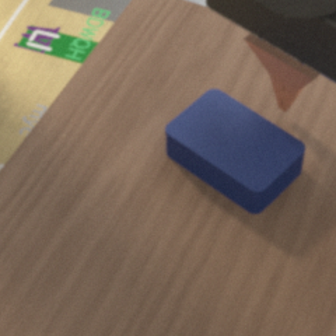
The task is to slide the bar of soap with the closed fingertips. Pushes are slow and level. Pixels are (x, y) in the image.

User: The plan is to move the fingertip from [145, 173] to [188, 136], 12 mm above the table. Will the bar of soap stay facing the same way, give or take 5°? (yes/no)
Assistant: no
